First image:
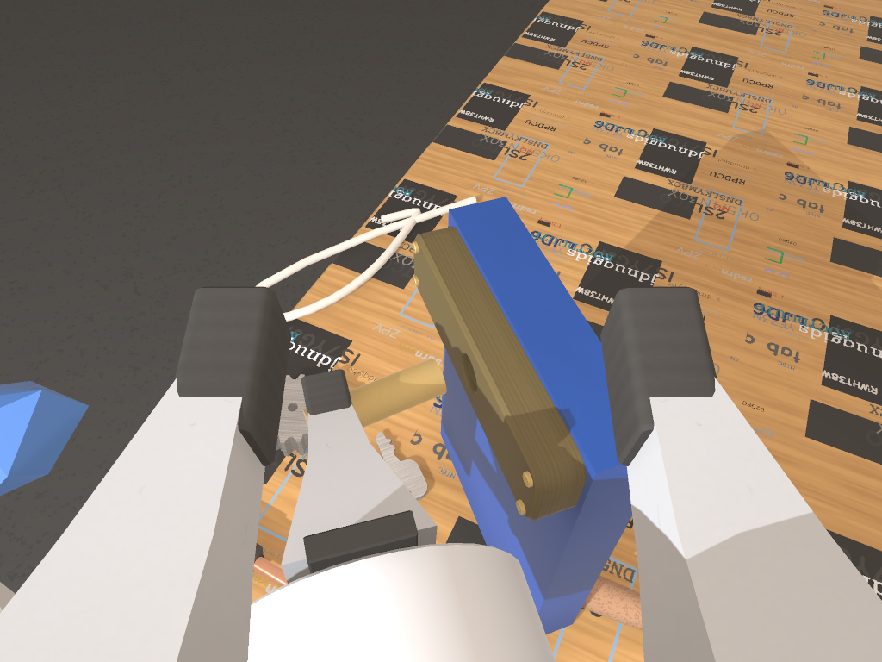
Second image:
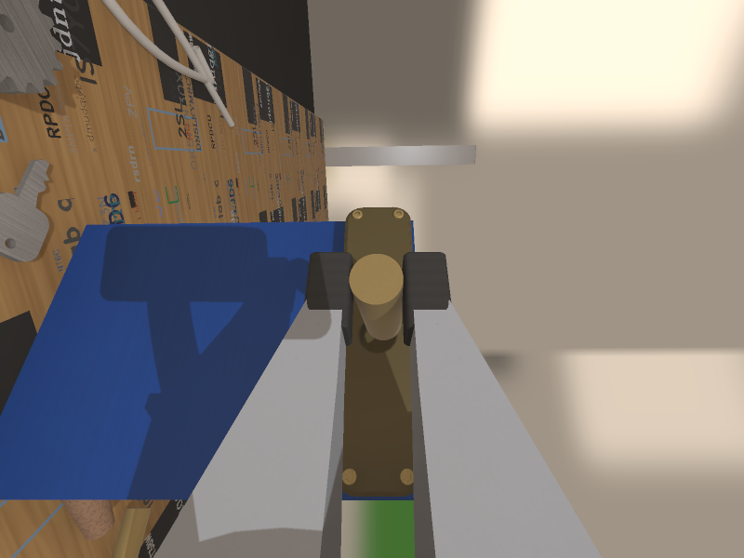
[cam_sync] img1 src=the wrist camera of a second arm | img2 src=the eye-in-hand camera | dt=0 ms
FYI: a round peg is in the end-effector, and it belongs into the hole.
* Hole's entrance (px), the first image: [468, 373]
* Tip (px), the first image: [438, 375]
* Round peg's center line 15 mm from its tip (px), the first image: [396, 393]
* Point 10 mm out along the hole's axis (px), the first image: [440, 381]
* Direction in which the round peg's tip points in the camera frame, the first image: [0.90, -0.34, 0.28]
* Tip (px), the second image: [383, 322]
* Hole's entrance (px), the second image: [377, 333]
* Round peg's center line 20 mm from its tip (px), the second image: [380, 306]
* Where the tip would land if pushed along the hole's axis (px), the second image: [383, 331]
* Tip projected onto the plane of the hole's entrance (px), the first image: [468, 367]
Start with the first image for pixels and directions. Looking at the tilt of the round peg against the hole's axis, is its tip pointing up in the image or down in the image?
Up
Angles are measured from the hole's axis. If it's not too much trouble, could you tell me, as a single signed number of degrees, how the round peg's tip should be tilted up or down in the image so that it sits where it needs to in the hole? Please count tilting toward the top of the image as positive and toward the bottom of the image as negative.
-6°
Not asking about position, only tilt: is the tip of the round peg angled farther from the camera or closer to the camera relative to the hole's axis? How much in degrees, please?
2 deg farther
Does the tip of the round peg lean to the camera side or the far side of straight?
It leans to the far side, by 2°.
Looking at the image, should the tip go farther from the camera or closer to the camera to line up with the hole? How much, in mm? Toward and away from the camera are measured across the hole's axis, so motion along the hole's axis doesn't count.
1 mm farther
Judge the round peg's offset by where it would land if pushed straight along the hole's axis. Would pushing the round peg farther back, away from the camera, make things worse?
No
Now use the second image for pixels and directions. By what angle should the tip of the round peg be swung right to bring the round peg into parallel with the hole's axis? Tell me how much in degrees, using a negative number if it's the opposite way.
-2
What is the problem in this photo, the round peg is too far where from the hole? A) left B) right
B
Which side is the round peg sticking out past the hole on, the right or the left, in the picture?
right
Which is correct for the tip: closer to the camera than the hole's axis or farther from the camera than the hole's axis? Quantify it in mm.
1 mm farther
